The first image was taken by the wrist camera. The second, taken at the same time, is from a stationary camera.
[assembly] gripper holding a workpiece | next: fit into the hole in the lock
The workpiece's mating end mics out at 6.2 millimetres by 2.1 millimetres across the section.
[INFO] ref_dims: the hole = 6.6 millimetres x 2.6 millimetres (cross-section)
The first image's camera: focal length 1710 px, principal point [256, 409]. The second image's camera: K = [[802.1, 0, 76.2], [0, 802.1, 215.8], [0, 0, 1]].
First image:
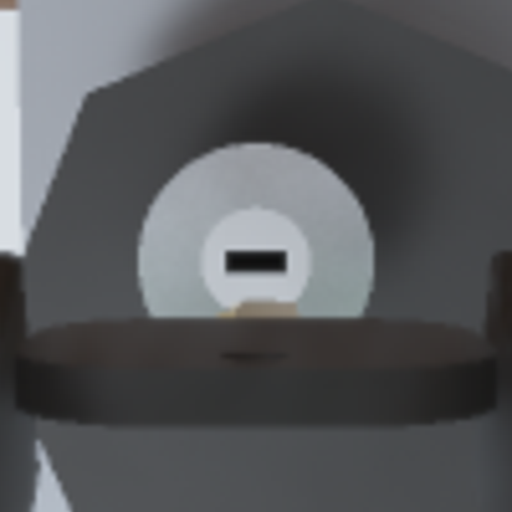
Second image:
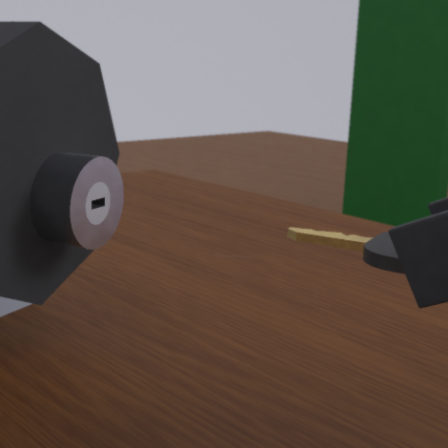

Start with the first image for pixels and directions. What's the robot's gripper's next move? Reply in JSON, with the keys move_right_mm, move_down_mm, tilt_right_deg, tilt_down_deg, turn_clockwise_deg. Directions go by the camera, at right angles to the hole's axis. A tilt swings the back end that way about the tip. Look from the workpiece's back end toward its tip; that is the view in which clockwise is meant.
{"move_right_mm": 0.0, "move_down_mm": -0.1, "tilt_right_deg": 0, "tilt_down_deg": 0, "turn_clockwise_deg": 0}
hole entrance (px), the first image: [256, 262]
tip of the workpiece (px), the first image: [255, 312]
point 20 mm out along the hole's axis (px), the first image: [256, 276]
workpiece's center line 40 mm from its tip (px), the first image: [255, 380]
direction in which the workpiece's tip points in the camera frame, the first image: [0.00, -0.15, 0.99]
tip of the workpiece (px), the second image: [289, 232]
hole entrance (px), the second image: [98, 203]
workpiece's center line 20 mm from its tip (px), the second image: [373, 245]
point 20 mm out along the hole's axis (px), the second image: [159, 212]
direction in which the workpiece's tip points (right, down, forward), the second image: [-0.81, -0.14, 0.58]
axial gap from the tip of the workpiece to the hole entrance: 0.0562 m
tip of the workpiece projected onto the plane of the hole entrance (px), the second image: [98, 203]
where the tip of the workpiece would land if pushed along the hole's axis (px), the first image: [256, 263]
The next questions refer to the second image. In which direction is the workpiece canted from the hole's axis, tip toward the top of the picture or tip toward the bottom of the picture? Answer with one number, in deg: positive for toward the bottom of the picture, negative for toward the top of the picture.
0
